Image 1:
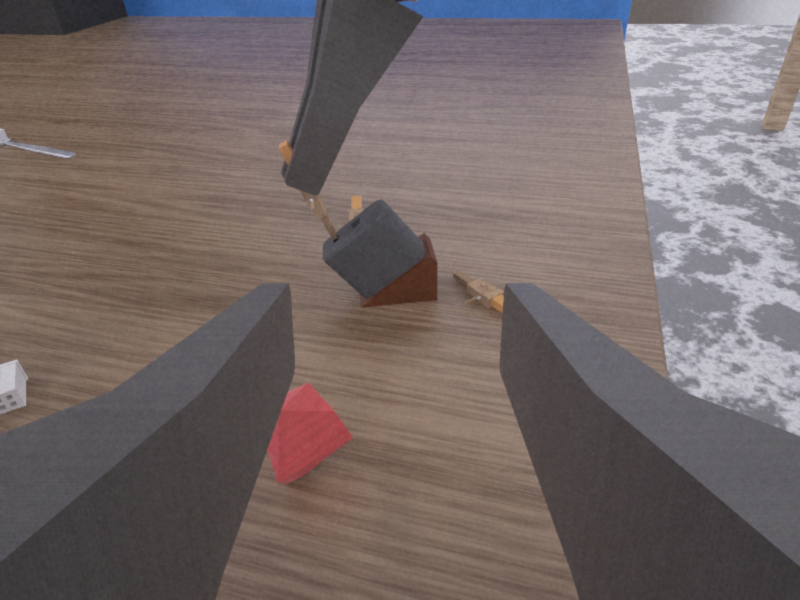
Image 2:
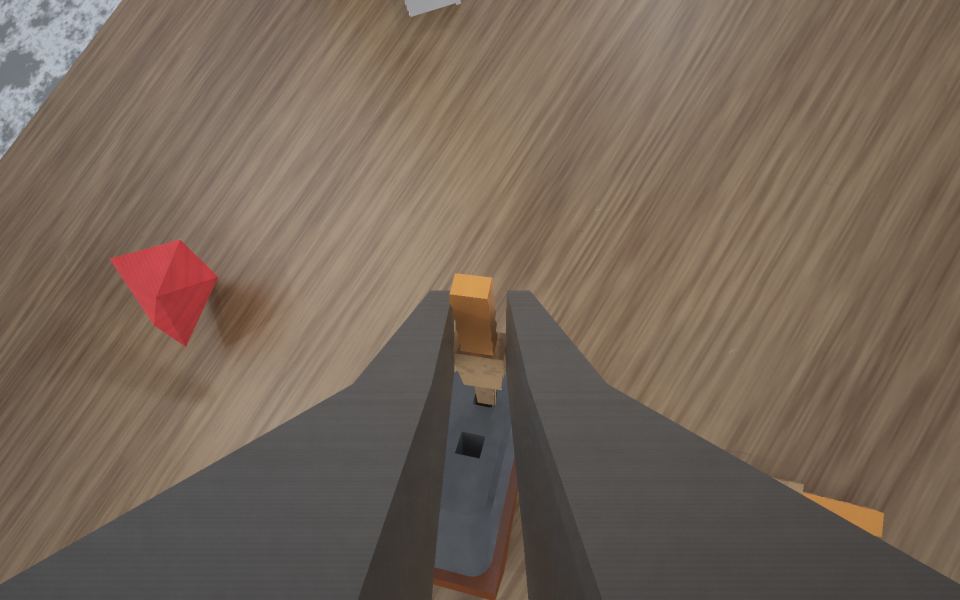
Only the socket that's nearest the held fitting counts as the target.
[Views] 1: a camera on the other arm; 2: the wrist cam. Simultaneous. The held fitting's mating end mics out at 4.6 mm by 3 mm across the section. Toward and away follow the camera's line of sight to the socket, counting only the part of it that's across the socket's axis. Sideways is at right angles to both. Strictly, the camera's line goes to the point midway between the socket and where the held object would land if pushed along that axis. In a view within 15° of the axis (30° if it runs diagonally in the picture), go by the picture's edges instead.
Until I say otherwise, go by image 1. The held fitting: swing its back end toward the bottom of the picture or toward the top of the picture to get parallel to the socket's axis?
down
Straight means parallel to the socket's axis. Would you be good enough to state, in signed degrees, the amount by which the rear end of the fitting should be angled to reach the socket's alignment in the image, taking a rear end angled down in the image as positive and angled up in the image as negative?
+15°
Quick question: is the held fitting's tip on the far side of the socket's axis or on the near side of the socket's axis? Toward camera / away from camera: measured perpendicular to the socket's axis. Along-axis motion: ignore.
far side
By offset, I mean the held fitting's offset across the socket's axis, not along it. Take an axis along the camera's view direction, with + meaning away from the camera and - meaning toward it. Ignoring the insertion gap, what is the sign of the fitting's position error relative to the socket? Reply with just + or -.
+
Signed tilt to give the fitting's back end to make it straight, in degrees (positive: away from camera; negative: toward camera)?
+5°
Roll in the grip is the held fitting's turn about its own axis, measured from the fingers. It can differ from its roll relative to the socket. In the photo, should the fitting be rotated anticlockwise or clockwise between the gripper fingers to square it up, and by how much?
It should be rotated 11° anticlockwise between the fingers.
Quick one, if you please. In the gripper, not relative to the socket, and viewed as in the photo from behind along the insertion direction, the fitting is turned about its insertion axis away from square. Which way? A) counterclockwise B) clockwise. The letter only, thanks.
B
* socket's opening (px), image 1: [336, 239]
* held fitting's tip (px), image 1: [335, 237]
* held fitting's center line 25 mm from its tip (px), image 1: [312, 197]
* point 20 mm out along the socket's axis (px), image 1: [308, 213]
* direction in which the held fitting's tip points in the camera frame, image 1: [0.38, 0.73, 0.56]
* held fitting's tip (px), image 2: [487, 400]
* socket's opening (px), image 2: [483, 400]
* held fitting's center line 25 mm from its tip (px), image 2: [481, 360]
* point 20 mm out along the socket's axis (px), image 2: [482, 349]
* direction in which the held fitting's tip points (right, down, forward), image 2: [0.06, 0.51, 0.86]
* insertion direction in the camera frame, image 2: [0.01, 0.73, 0.68]
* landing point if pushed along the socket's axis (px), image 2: [487, 401]
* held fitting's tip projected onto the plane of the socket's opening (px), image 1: [335, 238]
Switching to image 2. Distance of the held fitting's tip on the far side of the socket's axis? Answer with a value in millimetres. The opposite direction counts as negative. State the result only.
-0.2
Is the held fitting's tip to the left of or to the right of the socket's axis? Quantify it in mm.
1.1 mm right
